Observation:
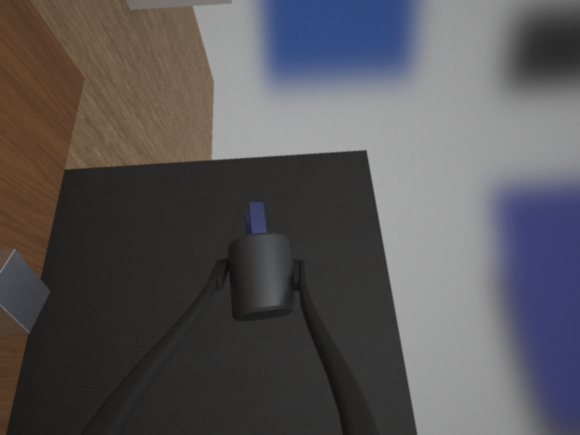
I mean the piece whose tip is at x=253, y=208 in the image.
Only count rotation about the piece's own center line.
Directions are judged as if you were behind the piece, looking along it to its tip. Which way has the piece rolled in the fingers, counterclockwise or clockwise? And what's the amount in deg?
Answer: 14° clockwise
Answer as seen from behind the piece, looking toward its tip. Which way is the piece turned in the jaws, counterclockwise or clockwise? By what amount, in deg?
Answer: 14° clockwise
